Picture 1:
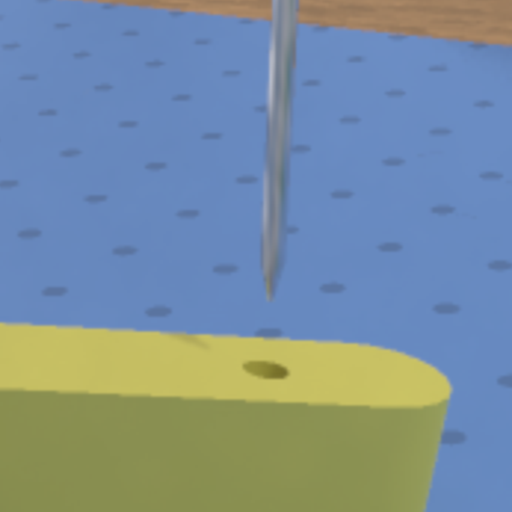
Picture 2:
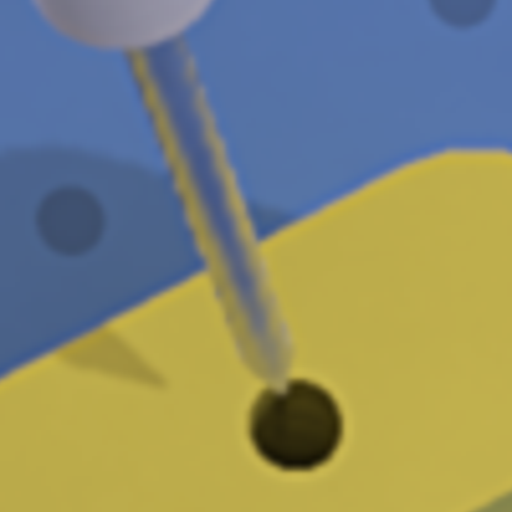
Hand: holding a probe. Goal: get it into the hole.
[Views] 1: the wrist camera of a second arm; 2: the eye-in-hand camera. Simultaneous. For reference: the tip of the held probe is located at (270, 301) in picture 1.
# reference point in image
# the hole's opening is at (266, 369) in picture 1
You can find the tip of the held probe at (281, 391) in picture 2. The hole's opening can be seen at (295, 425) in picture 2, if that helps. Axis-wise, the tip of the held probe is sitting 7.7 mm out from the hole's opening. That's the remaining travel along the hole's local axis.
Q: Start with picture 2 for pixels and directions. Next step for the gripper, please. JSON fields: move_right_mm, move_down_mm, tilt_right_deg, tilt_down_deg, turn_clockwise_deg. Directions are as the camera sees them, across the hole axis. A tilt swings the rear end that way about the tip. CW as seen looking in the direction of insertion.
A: {"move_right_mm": 0.9, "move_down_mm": 0.2, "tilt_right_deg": 11, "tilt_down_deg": 16, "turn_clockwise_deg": 0}

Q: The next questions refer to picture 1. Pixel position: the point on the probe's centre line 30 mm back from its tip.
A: (284, 19)

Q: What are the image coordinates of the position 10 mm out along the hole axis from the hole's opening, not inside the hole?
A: (280, 284)

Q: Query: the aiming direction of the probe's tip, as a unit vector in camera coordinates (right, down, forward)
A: [-0.05, 0.99, 0.11]

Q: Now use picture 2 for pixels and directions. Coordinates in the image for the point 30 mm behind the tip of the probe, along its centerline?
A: (162, 65)

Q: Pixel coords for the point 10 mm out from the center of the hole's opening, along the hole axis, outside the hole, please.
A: (298, 388)

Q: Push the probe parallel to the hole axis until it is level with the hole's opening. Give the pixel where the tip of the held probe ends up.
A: (279, 420)

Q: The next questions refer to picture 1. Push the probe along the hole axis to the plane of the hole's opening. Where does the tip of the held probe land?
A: (259, 367)

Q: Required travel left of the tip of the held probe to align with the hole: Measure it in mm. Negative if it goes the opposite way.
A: -0.8

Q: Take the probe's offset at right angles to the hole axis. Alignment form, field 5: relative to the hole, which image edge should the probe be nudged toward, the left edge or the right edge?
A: Right edge

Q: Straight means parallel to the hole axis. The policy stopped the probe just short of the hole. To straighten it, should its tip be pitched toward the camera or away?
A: Its tip should be pitched away from the camera.
